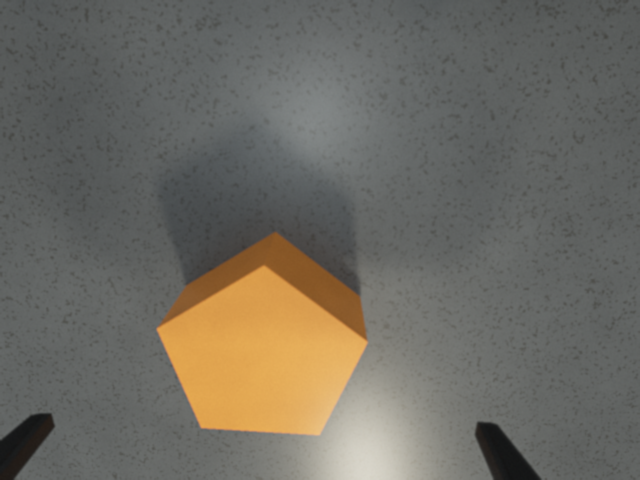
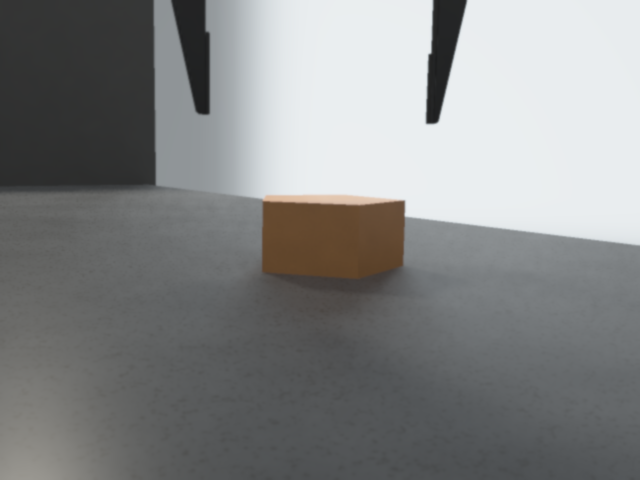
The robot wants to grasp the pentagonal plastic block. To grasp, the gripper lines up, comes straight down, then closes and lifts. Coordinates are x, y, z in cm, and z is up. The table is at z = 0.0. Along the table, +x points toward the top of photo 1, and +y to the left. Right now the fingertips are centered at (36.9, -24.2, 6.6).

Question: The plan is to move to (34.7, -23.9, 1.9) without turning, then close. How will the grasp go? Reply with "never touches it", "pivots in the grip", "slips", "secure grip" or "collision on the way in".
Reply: secure grip

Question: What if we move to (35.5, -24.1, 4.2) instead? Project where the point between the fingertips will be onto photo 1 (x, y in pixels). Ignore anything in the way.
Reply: (273, 401)

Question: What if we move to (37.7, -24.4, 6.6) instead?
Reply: (271, 396)
